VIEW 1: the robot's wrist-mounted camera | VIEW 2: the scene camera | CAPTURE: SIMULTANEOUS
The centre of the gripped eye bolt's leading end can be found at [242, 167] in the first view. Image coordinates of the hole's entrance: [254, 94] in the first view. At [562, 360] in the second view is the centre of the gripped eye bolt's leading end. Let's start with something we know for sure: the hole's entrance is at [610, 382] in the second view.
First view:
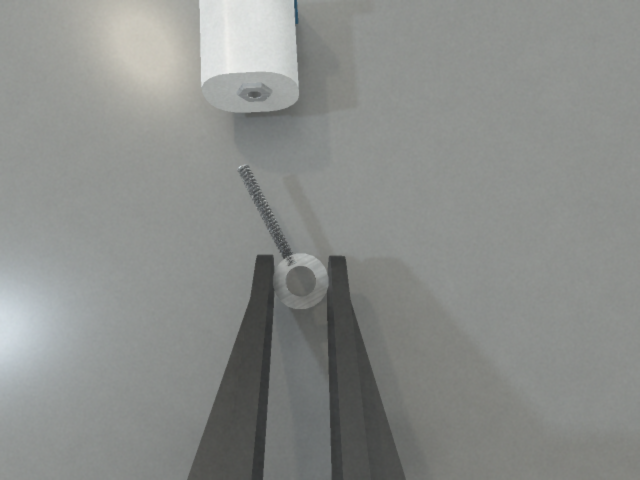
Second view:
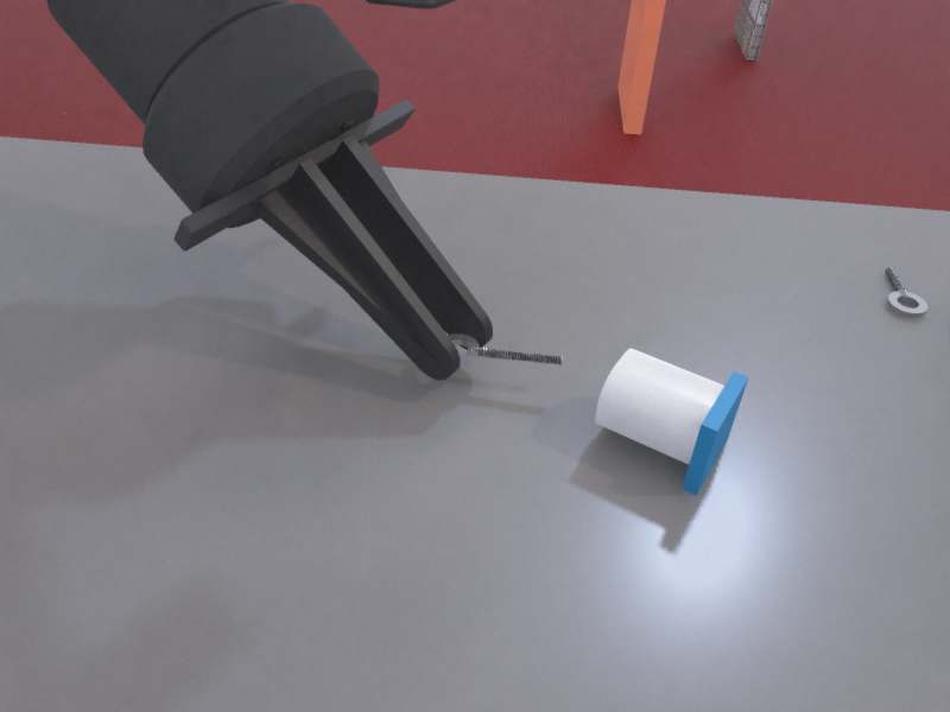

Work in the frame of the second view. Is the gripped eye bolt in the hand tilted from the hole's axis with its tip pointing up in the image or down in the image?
up

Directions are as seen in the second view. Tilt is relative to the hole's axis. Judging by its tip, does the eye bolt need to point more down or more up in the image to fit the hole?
down
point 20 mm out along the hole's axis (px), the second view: [559, 361]
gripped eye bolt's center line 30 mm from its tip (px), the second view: [481, 352]
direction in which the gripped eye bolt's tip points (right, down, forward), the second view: [0.99, 0.10, -0.10]
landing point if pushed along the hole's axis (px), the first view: [240, 101]
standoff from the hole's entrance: 21 mm
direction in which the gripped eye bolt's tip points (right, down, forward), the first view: [-0.46, -0.88, 0.09]
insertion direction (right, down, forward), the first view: [-0.06, -0.99, 0.14]

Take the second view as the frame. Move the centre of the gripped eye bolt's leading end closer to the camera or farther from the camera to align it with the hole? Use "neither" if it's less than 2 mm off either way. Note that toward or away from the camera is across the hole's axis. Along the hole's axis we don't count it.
closer

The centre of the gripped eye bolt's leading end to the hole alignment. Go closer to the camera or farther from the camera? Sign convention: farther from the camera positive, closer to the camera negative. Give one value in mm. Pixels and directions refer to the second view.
-6

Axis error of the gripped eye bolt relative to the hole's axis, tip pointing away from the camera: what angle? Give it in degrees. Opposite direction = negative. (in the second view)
17

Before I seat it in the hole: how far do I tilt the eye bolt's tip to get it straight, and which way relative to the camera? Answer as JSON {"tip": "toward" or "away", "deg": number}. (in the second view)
{"tip": "toward", "deg": 17}
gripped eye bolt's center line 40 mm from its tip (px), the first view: [302, 285]
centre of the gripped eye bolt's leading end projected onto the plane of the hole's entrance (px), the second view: [614, 382]
